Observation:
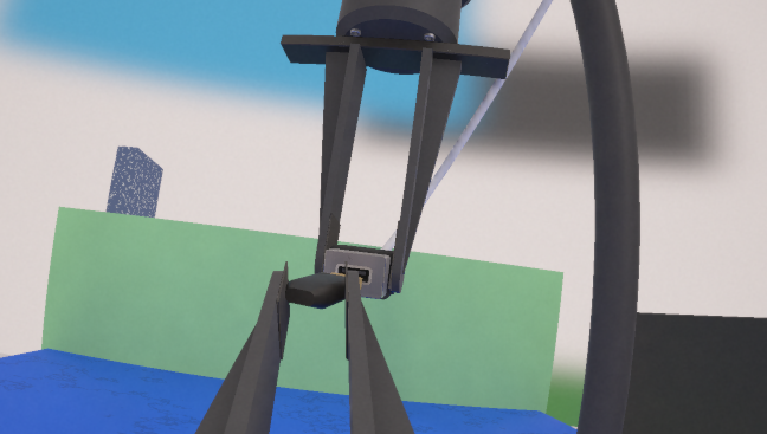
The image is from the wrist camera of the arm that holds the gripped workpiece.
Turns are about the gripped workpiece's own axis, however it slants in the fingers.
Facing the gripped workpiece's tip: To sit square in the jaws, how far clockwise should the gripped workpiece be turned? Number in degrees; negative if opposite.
7.9

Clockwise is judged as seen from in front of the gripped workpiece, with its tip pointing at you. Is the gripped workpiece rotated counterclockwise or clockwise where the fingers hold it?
Counterclockwise

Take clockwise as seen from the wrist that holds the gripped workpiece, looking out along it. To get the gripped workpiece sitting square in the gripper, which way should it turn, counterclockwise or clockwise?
Counterclockwise

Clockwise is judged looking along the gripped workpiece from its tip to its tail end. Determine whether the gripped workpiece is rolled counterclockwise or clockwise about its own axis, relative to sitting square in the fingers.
Counterclockwise
